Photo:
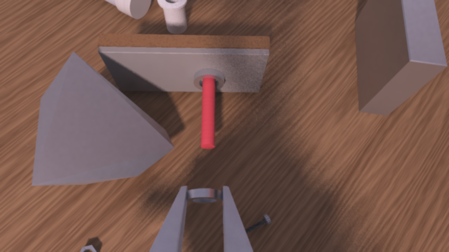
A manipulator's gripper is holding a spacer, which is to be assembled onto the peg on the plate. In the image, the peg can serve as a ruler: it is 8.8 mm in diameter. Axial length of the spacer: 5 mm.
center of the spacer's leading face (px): (204, 191)
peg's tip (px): (207, 146)
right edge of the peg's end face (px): (214, 146)
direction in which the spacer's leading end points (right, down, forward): [-0.01, -0.91, 0.41]
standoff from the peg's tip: 28.9 mm
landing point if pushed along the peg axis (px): (205, 146)
